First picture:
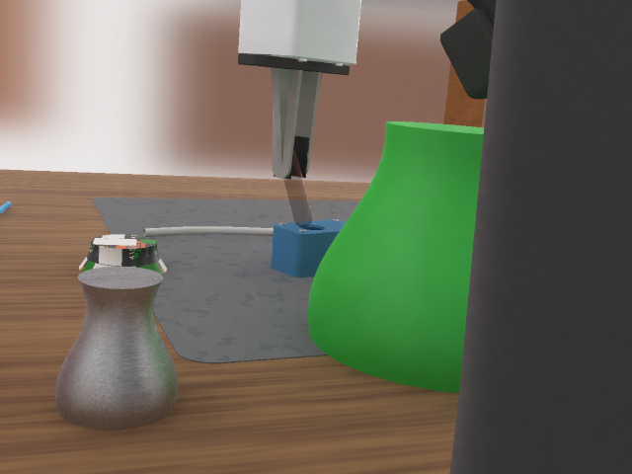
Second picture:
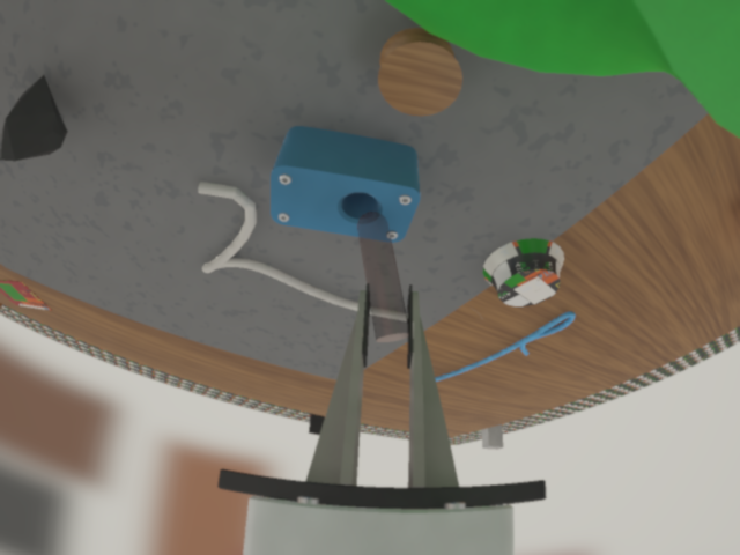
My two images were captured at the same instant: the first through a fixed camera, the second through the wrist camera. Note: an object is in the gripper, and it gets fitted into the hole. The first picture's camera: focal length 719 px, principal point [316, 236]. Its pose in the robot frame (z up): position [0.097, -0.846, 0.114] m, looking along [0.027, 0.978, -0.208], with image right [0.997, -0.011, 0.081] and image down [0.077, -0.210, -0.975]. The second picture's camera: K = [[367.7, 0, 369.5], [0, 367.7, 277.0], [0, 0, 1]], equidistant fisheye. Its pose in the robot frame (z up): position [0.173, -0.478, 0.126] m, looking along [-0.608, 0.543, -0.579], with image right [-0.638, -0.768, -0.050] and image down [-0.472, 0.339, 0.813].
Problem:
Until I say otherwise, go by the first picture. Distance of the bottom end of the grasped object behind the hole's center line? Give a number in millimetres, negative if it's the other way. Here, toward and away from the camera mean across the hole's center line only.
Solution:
-1.7

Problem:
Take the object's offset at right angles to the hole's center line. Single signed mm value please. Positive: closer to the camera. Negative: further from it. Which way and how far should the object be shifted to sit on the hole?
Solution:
-1.7

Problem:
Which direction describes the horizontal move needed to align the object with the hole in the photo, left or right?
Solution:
Right

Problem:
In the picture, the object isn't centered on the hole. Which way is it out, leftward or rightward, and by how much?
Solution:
Leftward, 4.2 mm

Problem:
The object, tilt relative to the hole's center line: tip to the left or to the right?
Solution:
right
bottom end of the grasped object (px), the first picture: [305, 226]
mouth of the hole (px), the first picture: [312, 227]
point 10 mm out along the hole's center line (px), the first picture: [313, 211]
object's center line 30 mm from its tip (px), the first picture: [293, 179]
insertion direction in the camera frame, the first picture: [-0.08, 0.97, 0.21]
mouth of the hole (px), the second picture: [359, 208]
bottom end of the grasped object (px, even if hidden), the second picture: [370, 214]
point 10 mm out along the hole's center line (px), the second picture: [357, 228]
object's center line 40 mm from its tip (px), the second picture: [389, 316]
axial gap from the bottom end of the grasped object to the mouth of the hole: 0.5 mm
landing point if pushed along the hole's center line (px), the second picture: [370, 213]
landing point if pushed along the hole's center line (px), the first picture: [305, 227]

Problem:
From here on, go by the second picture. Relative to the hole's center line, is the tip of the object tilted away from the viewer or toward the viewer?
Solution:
toward

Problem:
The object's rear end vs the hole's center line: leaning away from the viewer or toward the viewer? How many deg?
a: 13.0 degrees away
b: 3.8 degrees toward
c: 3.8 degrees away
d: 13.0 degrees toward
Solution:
a

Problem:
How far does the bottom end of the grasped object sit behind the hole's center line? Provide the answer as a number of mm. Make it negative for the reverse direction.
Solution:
1.9

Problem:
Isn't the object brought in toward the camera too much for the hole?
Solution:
No

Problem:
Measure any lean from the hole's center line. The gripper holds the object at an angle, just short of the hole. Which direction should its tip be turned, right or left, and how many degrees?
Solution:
Right, 12.8 degrees

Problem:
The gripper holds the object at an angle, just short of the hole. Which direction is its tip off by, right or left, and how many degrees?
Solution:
Left, 12.8 degrees
